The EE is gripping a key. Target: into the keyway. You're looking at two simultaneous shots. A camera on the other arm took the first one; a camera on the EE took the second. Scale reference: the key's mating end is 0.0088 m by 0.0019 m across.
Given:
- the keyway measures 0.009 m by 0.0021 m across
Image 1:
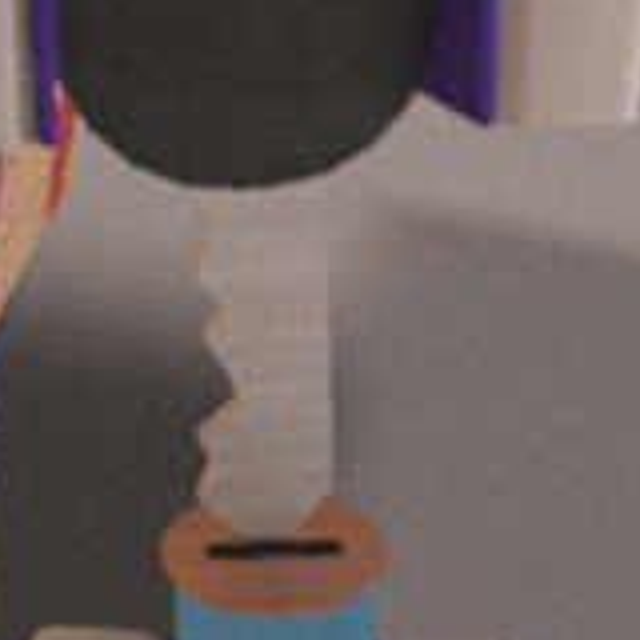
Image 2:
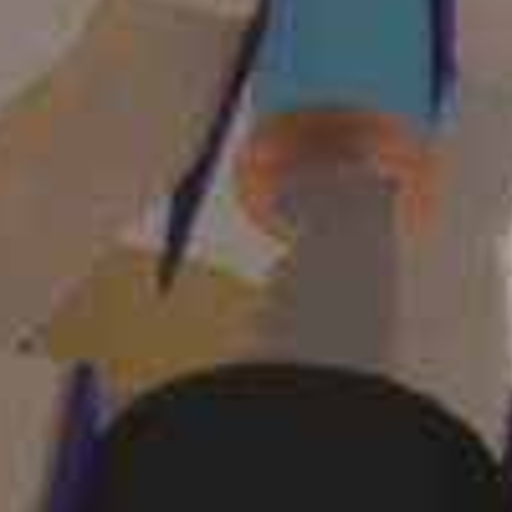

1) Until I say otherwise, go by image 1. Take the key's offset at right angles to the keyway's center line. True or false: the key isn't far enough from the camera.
False

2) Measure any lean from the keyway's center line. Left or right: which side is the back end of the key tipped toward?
Left

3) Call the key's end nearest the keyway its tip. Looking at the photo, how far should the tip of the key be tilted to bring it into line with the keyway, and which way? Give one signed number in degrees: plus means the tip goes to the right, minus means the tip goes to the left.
-4°

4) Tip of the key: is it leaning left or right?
Right.

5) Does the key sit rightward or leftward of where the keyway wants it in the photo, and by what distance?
Leftward, 1 mm

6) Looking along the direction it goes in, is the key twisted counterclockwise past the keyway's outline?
Yes.

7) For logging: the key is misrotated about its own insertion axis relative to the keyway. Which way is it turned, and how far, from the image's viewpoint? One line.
counterclockwise 6 degrees

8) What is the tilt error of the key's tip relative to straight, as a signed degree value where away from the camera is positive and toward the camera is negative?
-6°

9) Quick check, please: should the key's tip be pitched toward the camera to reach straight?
No

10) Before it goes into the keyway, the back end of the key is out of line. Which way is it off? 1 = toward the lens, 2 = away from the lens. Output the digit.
2
